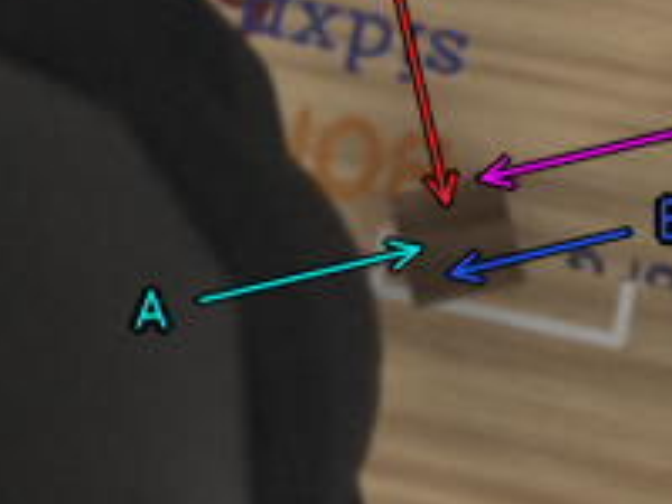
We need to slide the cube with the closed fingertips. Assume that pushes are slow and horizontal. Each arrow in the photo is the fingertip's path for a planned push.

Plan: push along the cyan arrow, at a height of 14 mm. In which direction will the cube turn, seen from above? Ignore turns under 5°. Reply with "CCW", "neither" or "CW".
neither
